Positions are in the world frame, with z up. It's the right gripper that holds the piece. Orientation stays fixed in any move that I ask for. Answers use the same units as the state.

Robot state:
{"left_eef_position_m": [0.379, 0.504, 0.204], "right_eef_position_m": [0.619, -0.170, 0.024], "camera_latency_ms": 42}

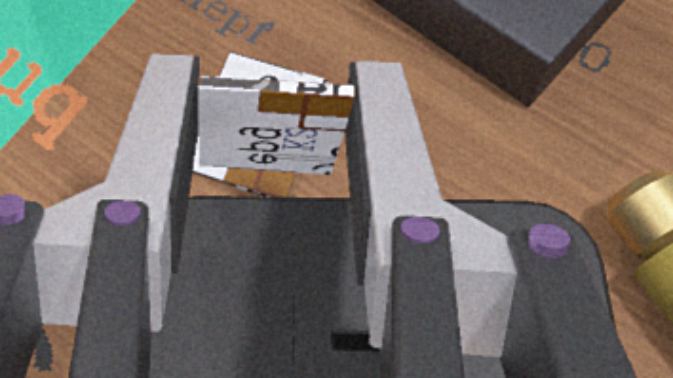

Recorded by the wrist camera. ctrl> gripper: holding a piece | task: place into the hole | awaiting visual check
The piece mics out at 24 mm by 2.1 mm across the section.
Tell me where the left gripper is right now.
[0.379, 0.504, 0.204]
